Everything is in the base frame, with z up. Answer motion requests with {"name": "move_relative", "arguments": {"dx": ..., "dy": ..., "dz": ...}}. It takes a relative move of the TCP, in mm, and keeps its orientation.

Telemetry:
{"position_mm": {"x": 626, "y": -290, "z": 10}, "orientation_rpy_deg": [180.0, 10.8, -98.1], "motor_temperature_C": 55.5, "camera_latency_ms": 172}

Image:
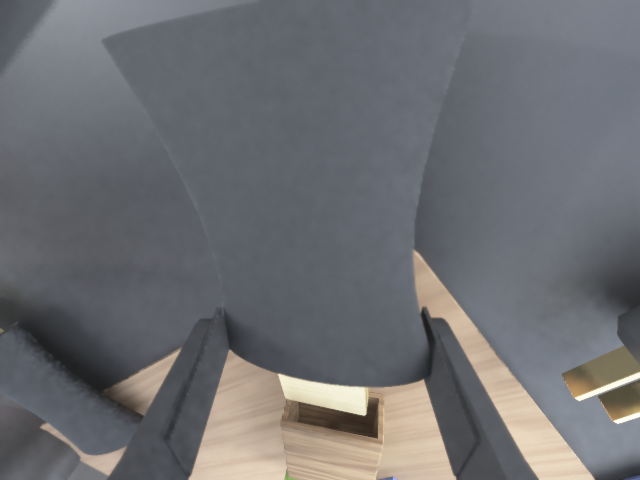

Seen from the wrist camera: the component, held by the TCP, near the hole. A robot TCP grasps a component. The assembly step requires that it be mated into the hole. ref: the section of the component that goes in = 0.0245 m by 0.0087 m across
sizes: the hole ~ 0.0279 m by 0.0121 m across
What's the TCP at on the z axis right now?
10 mm
